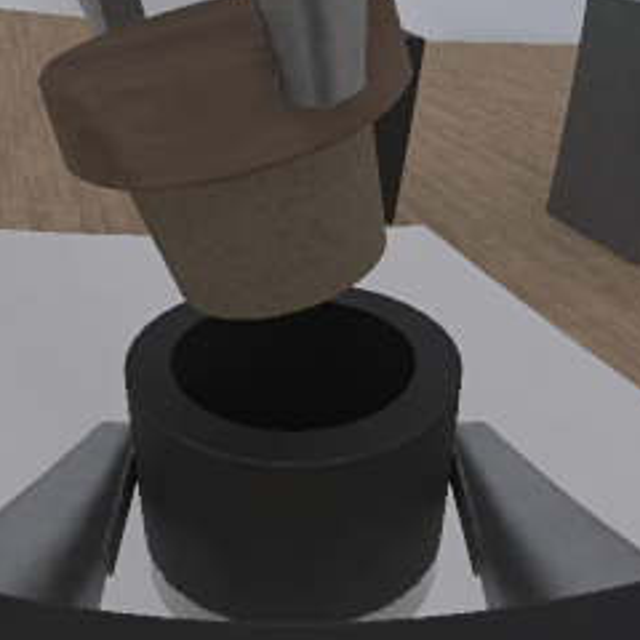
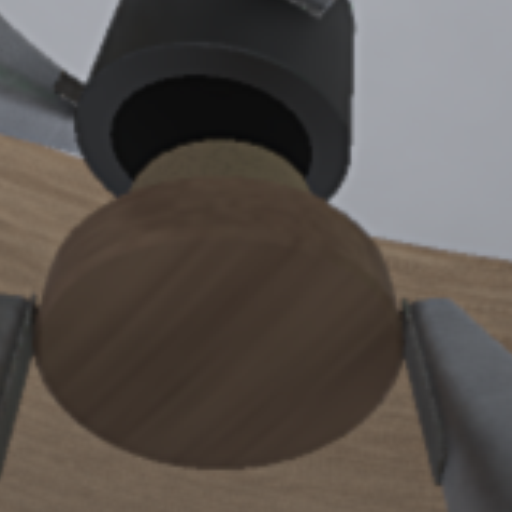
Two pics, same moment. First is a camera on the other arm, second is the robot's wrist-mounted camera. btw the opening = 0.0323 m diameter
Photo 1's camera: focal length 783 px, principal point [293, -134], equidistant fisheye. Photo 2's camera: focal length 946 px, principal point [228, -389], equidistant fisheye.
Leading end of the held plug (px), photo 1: [282, 260]
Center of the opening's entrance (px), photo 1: [293, 357]
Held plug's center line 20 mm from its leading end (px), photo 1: [240, 122]
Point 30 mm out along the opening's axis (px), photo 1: [293, 154]
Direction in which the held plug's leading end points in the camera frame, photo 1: [0.25, 0.97, 0.00]
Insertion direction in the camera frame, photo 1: [0.00, 1.00, -0.02]
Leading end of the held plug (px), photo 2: [220, 216]
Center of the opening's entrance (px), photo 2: [210, 150]
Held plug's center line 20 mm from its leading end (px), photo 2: [219, 300]
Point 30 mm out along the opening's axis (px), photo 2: [177, 294]
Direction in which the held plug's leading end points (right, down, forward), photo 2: [0.00, 0.01, 1.00]
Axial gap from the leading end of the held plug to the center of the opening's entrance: 13.7 mm
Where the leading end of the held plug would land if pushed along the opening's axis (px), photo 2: [231, 154]
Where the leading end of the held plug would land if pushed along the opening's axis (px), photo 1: [282, 344]

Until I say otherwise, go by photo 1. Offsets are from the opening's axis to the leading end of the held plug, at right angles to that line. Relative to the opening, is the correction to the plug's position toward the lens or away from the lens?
Toward the lens

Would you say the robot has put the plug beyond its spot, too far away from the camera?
Yes

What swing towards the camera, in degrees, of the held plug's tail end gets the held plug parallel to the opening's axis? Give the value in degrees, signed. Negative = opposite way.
-0.9

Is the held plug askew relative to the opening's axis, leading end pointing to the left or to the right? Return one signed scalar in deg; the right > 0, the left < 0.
14.8

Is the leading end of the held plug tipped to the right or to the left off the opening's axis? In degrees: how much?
14.8 deg right

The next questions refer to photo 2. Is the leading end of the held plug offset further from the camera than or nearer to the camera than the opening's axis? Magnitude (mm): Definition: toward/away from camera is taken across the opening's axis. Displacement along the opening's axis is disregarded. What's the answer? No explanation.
0.1 mm further

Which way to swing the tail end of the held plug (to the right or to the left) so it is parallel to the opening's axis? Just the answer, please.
Left
